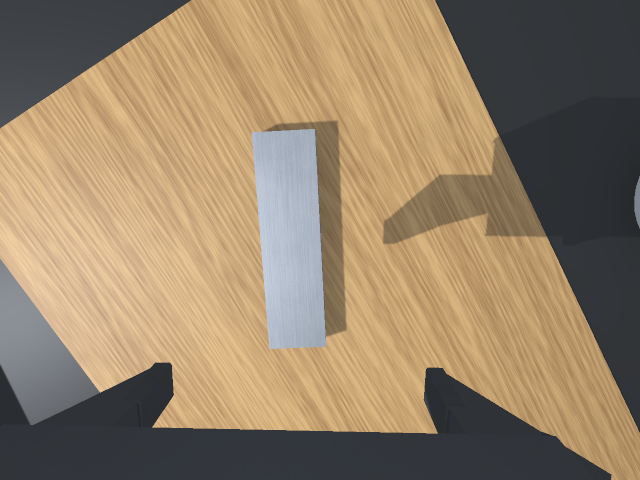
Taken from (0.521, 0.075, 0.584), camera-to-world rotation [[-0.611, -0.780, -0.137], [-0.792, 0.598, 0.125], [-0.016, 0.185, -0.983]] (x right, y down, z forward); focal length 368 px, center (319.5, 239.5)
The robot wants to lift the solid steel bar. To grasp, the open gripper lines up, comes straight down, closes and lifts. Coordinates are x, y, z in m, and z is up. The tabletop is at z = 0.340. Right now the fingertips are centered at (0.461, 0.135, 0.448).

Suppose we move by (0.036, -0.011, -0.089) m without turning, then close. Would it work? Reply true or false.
false

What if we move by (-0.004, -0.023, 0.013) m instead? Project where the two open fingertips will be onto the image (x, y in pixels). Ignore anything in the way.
(211, 371) and (491, 377)

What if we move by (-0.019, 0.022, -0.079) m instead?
(218, 351) and (379, 354)
